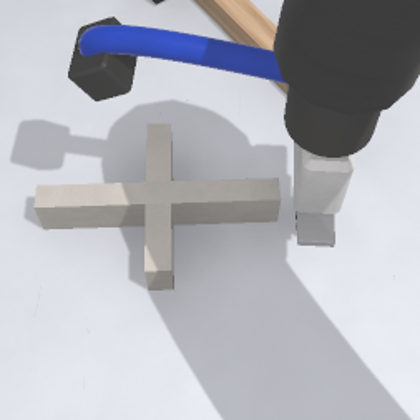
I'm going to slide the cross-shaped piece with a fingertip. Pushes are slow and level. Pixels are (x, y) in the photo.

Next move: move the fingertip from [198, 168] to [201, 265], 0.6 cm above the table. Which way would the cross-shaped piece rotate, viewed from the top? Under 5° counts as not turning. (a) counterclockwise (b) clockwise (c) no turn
b
